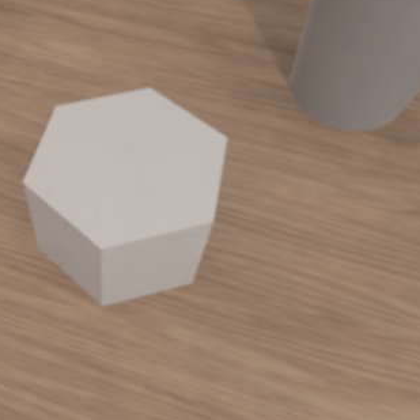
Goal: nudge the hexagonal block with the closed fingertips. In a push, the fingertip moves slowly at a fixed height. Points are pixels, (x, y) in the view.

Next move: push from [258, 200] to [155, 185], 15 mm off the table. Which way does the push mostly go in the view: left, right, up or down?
left

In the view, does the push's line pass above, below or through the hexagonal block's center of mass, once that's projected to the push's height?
Above it

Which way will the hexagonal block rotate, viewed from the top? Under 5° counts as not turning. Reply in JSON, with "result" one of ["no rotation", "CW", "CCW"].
{"result": "CCW"}
